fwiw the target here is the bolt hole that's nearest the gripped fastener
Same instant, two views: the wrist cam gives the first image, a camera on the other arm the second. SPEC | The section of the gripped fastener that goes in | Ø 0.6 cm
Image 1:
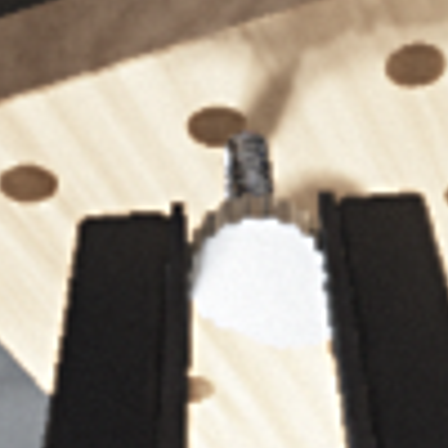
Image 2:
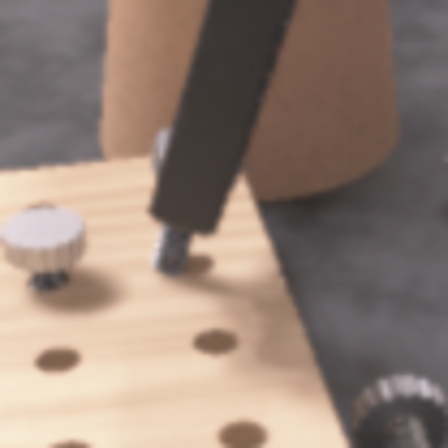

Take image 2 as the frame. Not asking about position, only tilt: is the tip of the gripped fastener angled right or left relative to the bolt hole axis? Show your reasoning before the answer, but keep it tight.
Tip at x=167, y=268
10 mm back along its center line: x=181, y=219
If it were straight, that would be at x=164, y=215
The difference has a component of 16.0 px right
At about 6.1 px/mm, that's 16.0 / 6.1 = 2.6 mm
Its tail end leans asin(2.6 / 10) = 15° that way, so its tip points left
So: left
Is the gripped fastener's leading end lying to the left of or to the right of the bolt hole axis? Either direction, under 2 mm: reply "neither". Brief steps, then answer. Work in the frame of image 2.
Tip at x=167, y=268, bolt hole at x=193, y=263
Gap along the axis ≈ 0.8 mm
Pushed straight in, it lands at x=167, y=272
Its miss has a component of 26.1 px left
Scale that way ≈ 5.89 px/mm
Offset = 26.1 / 5.89 = 4.4 mm
So: left
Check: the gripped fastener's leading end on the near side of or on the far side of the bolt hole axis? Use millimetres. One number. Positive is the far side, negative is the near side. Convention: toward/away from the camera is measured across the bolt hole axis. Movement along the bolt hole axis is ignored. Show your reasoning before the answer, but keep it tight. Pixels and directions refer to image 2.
Image 2: tip at x=167, y=268, bolt hole at x=193, y=263
Image 1: tip at x=246, y=151, bolt hole at x=217, y=126
Let g be the gap along the axis, d the offset away from image 2's camera, and s the offset to the right in image 2
s ≈ -4.4 mm
In image 2 it looks -0.5 mm out along the axis: 0.86 g + 0.5 d + 0.01 s = -0.5
In image 1 it looks 3.5 mm across the axis (right is positive): -0.96 d - 0.26 s = 3.5
Solving: g = 0.9 mm, d = -2.5 mm
So: -2.5
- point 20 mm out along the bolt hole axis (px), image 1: x=219, y=268
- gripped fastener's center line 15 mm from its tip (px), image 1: x=252, y=227
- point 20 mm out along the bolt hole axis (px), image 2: x=189, y=156
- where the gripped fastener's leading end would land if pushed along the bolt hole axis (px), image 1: x=246, y=146
